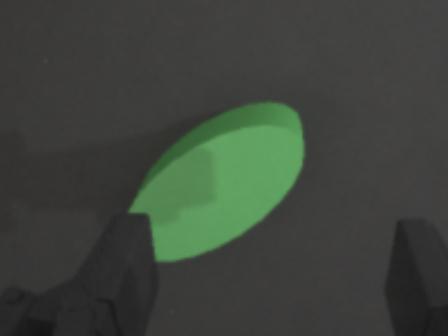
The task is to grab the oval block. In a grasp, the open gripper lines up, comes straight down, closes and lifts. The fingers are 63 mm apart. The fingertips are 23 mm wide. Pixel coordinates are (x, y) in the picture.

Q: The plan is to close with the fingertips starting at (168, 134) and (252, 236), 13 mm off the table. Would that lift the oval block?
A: Yes.
